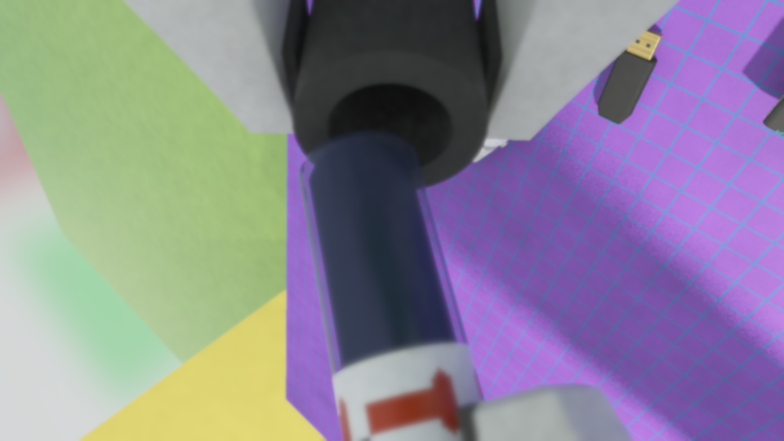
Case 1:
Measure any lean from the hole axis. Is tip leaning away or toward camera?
toward
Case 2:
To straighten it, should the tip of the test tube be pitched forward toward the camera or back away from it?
The tip should be pitched back away from the camera.
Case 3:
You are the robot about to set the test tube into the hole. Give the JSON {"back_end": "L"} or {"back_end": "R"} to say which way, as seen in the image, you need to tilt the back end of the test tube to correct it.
{"back_end": "L"}
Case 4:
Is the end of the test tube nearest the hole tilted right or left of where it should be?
left
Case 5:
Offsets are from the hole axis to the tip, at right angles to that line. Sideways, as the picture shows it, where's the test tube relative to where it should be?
Too far left
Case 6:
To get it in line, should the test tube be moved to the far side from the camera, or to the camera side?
To the camera side, 3.2 mm.
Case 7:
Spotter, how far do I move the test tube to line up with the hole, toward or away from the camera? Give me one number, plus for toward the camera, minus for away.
+3.2 mm
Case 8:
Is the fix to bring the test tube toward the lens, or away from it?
Toward the lens, 3.2 mm.
